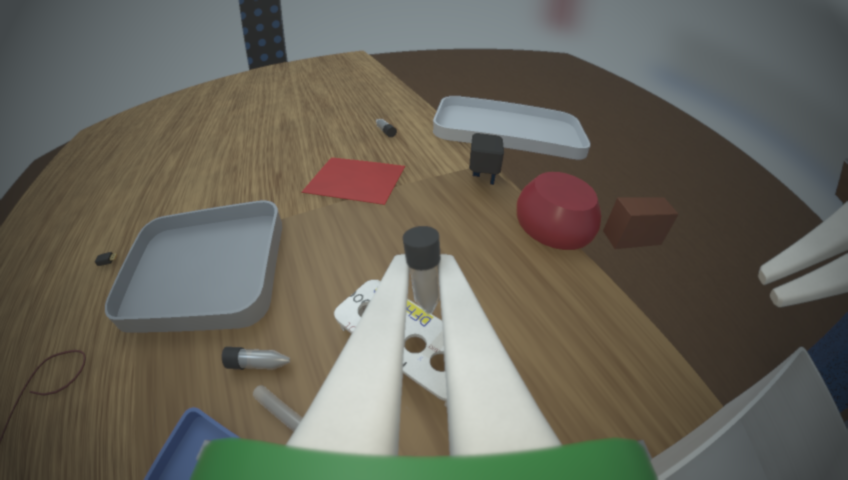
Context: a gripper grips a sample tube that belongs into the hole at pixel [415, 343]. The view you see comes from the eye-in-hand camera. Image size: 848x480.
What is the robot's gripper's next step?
Swing the sample tube's top 6° right and 7° toward the camera, pivoting on its leading end. Move the sample tube 6.7 mm left and 2.8 mm away from the camera. Then guide it straight in.
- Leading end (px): (429, 312)
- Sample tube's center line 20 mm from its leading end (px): (425, 282)
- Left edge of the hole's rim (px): (403, 343)
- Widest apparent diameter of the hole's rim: 23 px
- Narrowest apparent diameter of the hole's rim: 20 px
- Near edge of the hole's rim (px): (414, 353)
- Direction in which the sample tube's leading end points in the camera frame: [0.08, 0.81, 0.58]
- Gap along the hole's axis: 36.0 mm
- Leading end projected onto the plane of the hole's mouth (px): (427, 348)
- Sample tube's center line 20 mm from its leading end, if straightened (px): (430, 286)
